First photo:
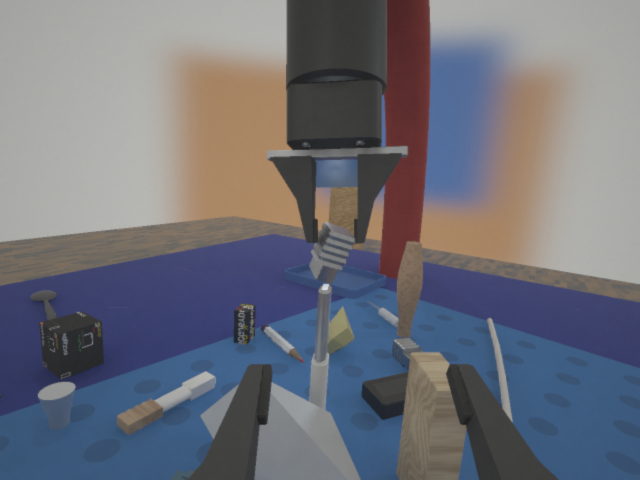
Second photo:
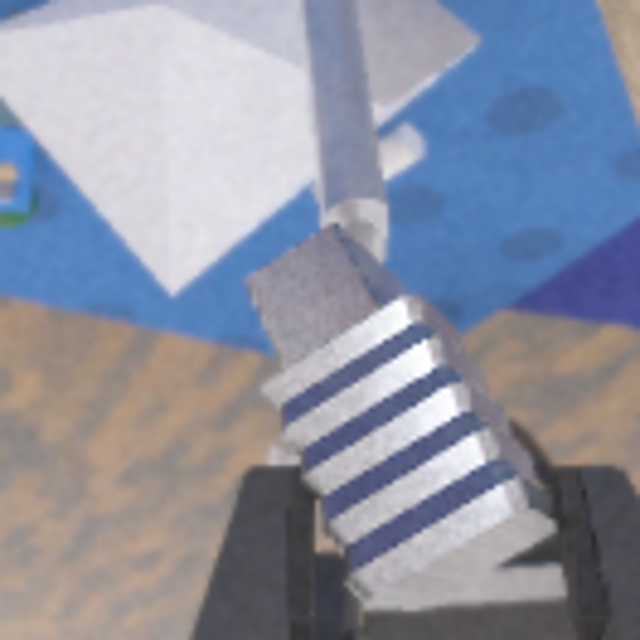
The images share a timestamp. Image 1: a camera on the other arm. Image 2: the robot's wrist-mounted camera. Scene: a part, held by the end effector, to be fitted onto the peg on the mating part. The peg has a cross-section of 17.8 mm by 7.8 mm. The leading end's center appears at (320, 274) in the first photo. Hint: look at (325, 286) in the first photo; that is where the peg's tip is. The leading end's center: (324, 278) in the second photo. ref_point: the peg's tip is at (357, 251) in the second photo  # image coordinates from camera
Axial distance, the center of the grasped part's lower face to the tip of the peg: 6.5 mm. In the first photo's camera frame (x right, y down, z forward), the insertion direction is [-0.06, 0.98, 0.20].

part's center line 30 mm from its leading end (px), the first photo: (337, 236)
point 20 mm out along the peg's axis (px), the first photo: (327, 258)
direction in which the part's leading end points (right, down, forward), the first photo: [-0.38, 0.89, 0.26]
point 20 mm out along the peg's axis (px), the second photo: (377, 403)
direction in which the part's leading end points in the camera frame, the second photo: [-0.41, -0.73, 0.55]
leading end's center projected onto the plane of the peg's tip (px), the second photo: (320, 231)
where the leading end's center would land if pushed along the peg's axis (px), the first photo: (319, 283)
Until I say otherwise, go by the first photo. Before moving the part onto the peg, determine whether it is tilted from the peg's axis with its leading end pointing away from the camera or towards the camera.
away
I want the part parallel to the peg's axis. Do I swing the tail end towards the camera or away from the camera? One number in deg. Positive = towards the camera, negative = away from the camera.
-5
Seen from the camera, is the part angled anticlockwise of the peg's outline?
Yes
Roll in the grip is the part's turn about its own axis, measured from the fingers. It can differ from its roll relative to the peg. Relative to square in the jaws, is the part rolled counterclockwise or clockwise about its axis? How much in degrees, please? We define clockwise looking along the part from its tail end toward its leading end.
counterclockwise, 24°
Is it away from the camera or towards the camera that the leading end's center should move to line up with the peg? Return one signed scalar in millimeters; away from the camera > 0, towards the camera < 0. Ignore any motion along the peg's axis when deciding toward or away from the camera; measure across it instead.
-5.7
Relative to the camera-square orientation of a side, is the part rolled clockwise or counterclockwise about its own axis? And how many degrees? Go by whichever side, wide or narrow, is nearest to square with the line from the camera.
counterclockwise, 24°
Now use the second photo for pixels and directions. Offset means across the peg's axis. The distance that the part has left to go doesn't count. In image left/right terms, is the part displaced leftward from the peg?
Yes
